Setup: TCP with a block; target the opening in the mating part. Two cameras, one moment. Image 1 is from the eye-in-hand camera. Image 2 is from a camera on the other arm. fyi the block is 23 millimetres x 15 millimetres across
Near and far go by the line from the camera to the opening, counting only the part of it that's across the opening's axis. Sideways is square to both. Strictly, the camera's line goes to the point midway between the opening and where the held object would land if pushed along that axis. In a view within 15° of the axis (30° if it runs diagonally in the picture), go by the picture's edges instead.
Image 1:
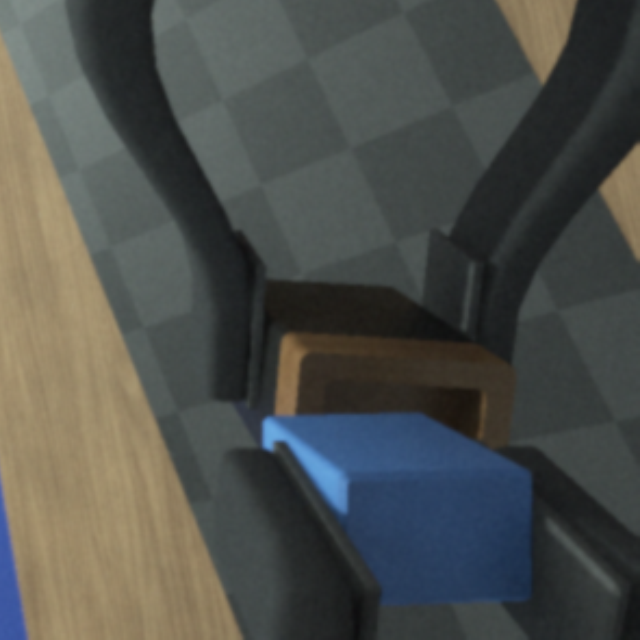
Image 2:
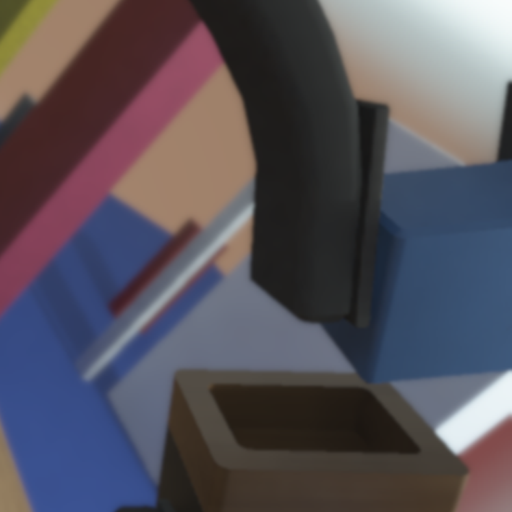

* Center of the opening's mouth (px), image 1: [400, 434]
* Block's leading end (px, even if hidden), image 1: [343, 467]
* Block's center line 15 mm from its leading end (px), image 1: [403, 513]
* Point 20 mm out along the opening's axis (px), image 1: [469, 505]
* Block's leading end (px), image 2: [423, 343]
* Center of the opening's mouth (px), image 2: [307, 416]
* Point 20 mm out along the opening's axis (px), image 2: [337, 286]
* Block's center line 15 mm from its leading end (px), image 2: [449, 245]
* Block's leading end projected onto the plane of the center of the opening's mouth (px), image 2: [402, 418]
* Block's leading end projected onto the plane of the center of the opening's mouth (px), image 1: [313, 429]
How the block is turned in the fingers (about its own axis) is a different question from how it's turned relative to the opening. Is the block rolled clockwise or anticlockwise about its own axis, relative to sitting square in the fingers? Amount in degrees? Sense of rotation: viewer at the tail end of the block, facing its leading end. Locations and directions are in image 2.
0 degrees
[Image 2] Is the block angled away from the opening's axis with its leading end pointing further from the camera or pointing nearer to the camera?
Further
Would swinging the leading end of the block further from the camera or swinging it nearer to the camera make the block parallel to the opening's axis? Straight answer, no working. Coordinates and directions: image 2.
Nearer
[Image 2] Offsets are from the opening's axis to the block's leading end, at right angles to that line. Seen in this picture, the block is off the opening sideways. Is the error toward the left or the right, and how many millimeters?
Toward the right, 11 mm
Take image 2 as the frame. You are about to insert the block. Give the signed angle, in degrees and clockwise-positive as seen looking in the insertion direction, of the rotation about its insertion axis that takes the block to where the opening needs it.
+3°
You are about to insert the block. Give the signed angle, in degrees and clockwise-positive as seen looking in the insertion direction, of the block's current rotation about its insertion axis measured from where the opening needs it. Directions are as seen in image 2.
-3°
